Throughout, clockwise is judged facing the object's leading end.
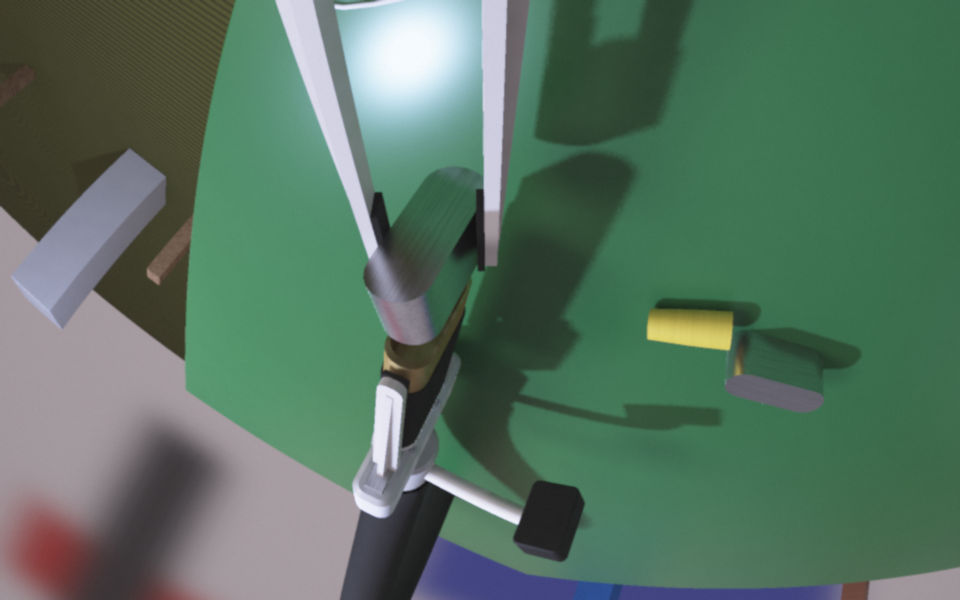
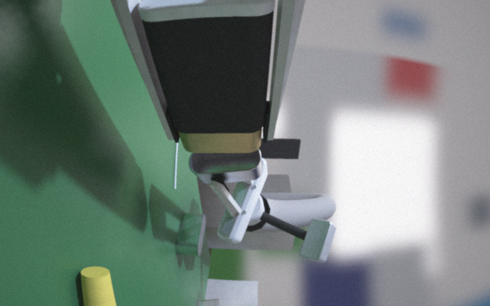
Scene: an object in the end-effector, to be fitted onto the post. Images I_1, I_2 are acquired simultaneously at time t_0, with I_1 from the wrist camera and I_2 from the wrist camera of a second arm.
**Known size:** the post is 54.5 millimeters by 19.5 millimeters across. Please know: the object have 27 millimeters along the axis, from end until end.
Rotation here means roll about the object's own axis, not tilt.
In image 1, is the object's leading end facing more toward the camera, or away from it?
away
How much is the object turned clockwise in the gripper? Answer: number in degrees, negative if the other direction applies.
-24.6
